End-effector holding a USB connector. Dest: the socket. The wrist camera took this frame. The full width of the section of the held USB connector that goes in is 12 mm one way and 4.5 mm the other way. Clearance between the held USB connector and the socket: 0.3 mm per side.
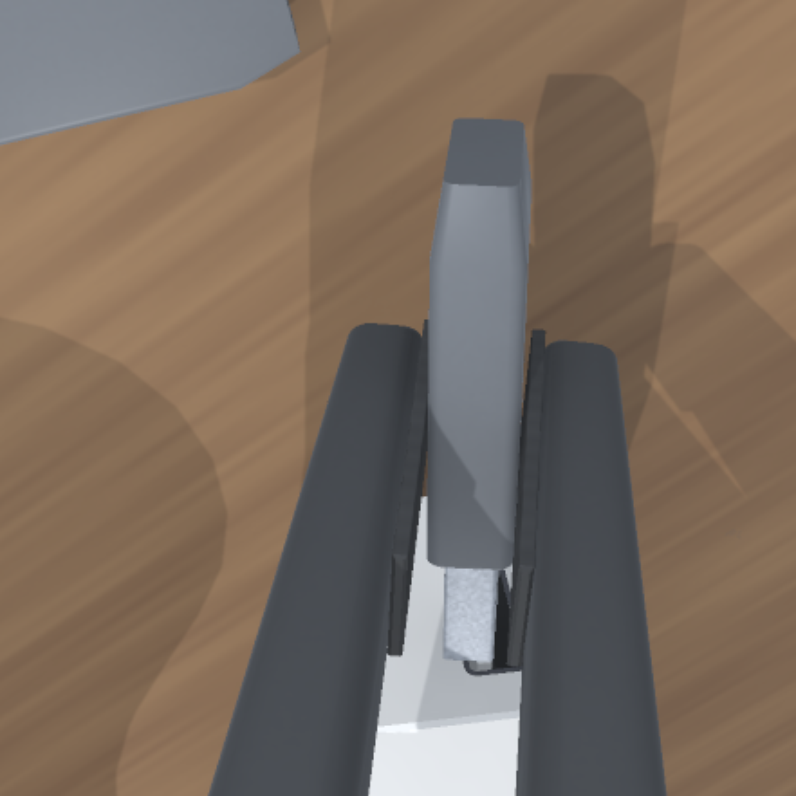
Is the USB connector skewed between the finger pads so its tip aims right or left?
Right
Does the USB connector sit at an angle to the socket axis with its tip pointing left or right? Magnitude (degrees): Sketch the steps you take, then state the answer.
Tip at x=471, y=619
30 mm back along its center line: x=479, y=339
If it were straight, that would be at x=493, y=370
The difference has a component of 16.7 px left
At about 12.17 px/mm, that's 16.7 / 12.17 = 1.4 mm
Its tail end leans asin(1.4 / 30) = 3° that way, so its tip points right
Answer: Right, 3°
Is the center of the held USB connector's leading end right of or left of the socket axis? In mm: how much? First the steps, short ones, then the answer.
Tip at x=471, y=619, socket at x=485, y=618
Gap along the axis ≈ 3.2 mm
Pushed straight in, it lands at x=469, y=642
Its miss has a component of 13.6 px left
Scale that way ≈ 10.56 px/mm
Offset = 13.6 / 10.56 = 1.3 mm
Answer: Left, 1.3 mm
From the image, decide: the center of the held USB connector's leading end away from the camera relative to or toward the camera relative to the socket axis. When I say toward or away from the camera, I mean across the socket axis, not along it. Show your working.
Tip at x=471, y=619, socket at x=485, y=618
Gap along the axis ≈ 3.2 mm
Pushed straight in, it lands at x=469, y=642
Its miss has a component of 25.5 px toward the camera
Scale that way ≈ 8.02 px/mm
Offset = 25.5 / 8.02 = 3.2 mm
Answer: Toward
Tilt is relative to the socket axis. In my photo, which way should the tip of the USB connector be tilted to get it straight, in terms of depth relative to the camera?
Away from the camera
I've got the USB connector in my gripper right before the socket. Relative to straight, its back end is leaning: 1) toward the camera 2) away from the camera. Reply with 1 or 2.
2
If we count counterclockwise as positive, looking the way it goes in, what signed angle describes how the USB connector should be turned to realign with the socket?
14°
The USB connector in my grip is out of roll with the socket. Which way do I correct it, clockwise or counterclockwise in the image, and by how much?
Counterclockwise, by 14°.
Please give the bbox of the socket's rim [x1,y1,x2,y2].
[448, 567, 524, 672]
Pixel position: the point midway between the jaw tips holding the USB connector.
x=480, y=373
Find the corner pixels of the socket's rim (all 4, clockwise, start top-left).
x=448, y=572, x=498, y=567, x=524, y=666, x=470, y=672
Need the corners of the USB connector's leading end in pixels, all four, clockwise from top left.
x=451, y=577, x=498, y=579, x=492, y=664, x=442, y=661
